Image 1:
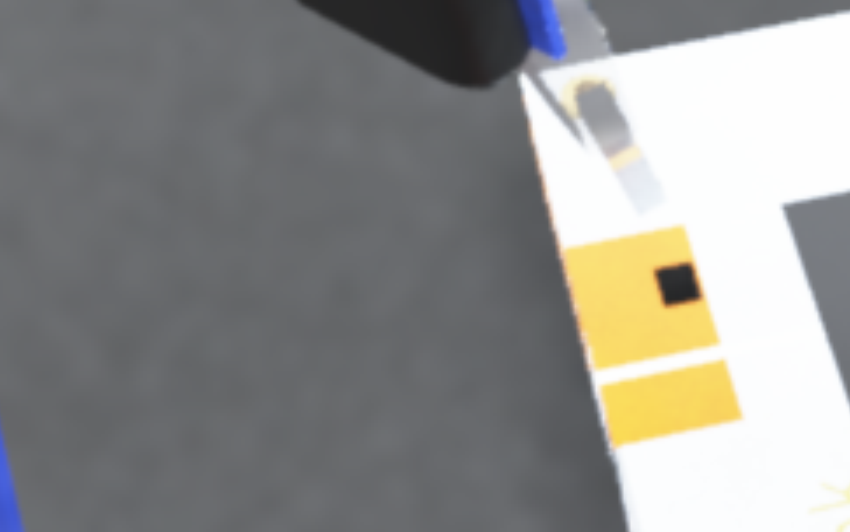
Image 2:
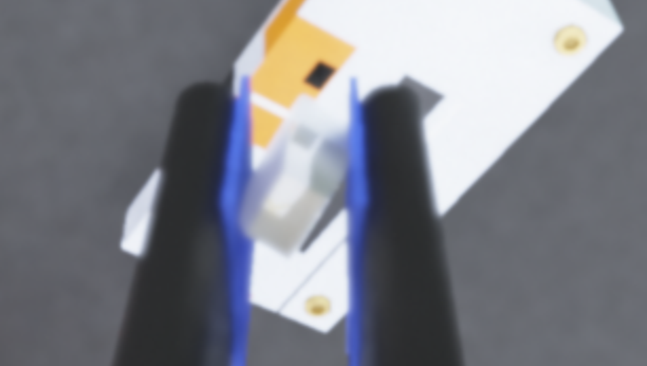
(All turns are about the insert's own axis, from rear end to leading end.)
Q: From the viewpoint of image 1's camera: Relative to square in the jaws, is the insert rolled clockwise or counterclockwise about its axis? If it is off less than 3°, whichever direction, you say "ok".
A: Clockwise
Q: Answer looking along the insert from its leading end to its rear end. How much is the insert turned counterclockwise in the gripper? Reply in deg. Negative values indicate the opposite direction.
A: +31
